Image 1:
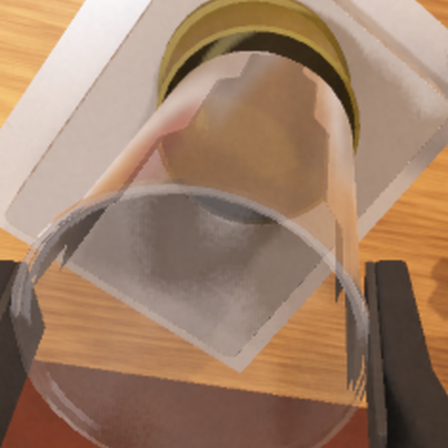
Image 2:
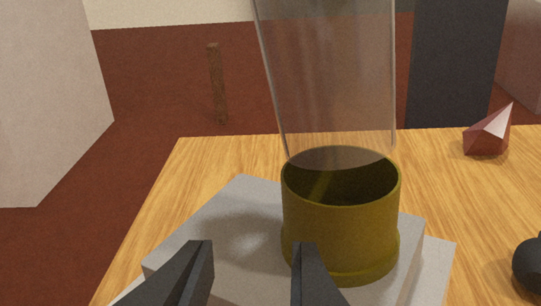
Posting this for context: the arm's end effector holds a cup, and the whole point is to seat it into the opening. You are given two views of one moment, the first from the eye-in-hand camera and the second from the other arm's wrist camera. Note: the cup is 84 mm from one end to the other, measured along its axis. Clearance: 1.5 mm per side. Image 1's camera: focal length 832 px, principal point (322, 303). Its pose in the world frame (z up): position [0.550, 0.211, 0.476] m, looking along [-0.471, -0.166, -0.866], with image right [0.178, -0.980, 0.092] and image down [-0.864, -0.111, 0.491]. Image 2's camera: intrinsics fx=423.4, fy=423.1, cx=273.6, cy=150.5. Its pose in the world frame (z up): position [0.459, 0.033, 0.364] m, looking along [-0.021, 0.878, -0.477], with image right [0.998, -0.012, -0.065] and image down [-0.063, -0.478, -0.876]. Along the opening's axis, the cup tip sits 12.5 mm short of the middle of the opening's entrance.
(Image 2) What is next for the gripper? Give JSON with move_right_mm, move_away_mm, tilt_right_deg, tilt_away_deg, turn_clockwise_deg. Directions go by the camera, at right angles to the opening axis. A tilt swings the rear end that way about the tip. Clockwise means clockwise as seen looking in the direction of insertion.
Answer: {"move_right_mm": 0.4, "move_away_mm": -0.7, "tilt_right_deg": 7, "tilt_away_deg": -7, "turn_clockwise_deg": 0}
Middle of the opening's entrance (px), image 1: (258, 130)
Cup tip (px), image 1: (256, 147)
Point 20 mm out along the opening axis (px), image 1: (260, 156)
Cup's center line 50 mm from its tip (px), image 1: (224, 246)
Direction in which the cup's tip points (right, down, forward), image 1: [0.06, -0.55, 0.83]
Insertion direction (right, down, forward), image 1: [-0.09, -0.49, 0.87]
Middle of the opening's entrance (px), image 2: (339, 172)
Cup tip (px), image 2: (339, 147)
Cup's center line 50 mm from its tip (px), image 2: (325, 31)
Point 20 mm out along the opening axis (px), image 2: (340, 132)
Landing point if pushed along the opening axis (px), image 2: (338, 171)
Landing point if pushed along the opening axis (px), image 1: (255, 131)
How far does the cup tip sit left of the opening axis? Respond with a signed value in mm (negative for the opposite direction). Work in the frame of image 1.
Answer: 0.7
